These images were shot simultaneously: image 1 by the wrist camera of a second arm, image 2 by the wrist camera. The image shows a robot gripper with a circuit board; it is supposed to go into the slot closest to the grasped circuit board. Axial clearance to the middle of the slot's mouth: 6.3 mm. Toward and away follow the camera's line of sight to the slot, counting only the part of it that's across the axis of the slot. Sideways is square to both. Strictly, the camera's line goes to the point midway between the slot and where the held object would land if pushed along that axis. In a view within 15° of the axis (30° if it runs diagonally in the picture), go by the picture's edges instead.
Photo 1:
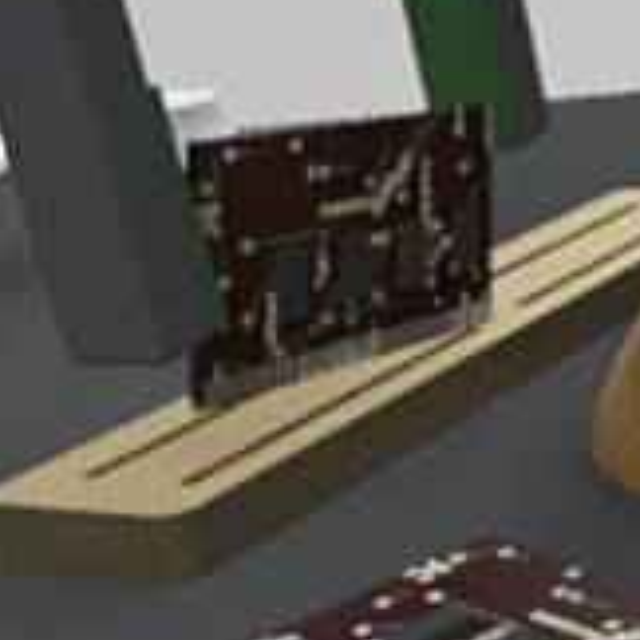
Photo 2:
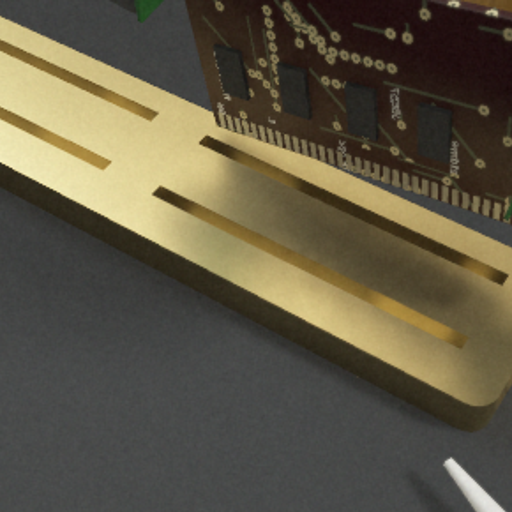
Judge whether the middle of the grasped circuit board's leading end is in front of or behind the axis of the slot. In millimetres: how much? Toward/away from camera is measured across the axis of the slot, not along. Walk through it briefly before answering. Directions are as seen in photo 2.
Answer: Photo 2: leading end at (360, 171), slot at (345, 205)
Photo 1: leading end at (357, 362), slot at (346, 397)
Let g be the gap along the axis, d the offset away from photo 2's camera, and s the offset to the right in photo 2
s ≈ 2.8 mm
In photo 2 it looks 6.2 mm out along the axis: 0.66 g + 0.75 d - 0.01 s = 6.2
In photo 1 it looks 5.1 mm out along the axis: 0.95 g - 0.05 d - 0.3 s = 5.1
Solving: g = 6.4 mm, d = 2.7 mm
=> 2.7 mm behind
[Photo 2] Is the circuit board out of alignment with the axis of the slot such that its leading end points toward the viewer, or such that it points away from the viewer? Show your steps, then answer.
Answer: If it were straight, the circuit board would be seen about 44° from end-on
It's seen about 50° from end-on
Its rear end leans 50 - 44 = 6° away from the viewer, so its leading end points toward the viewer
=> Toward
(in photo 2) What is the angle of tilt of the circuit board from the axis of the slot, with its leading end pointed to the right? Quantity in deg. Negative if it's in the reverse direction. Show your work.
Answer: Leading end at (360, 171)
30 mm back along its center line: (348, 21)
If it were straight, that would be at (365, 33)
The difference has a component of 17.8 px to the left
At about 6.38 px/mm, that's 17.8 / 6.38 = 2.8 mm
Its rear end leans asin(2.8 / 30) = 5° that way, so its leading end points to the right
=> 5
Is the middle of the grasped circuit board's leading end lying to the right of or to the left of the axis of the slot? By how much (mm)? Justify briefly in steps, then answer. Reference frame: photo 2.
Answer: Leading end at (360, 171), slot at (345, 205)
Gap along the axis ≈ 6.3 mm
Pushed straight in, it lands at (359, 195)
Its miss has a component of 14.2 px to the right
Scale that way ≈ 5.12 px/mm
Offset = 14.2 / 5.12 = 2.8 mm
=> 2.8 mm right
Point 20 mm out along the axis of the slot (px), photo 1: (329, 273)
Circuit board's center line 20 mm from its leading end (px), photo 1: (356, 232)
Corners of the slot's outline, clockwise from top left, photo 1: (174, 484), (470, 327), (485, 327), (192, 485)
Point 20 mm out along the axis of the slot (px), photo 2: (346, 126)
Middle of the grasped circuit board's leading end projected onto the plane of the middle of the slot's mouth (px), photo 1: (363, 401)
